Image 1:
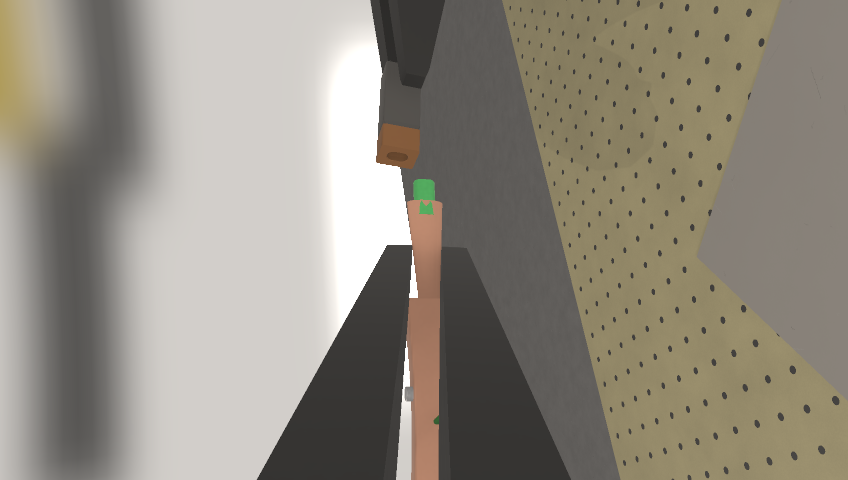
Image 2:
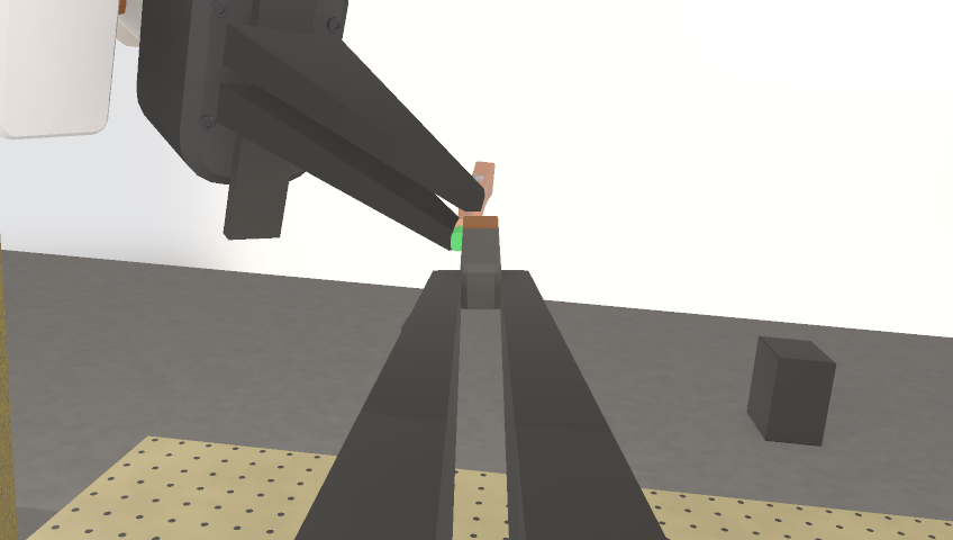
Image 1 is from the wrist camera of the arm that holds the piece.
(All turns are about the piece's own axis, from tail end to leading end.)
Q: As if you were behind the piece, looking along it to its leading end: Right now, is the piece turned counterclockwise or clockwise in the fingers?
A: clockwise
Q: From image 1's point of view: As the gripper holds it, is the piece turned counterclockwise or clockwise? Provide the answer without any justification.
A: clockwise
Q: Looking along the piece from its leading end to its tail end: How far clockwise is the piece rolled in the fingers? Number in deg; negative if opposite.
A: -10
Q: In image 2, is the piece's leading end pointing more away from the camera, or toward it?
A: toward
